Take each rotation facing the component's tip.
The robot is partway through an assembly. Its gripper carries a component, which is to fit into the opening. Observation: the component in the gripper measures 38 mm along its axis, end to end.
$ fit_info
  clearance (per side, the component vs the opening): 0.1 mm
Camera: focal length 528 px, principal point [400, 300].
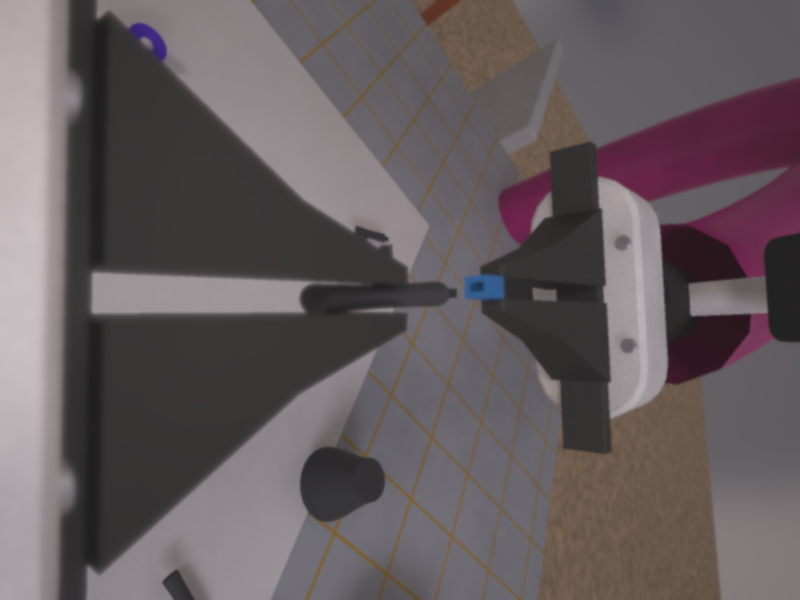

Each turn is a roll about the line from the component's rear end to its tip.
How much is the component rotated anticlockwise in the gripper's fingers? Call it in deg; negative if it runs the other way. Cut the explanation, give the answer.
-1
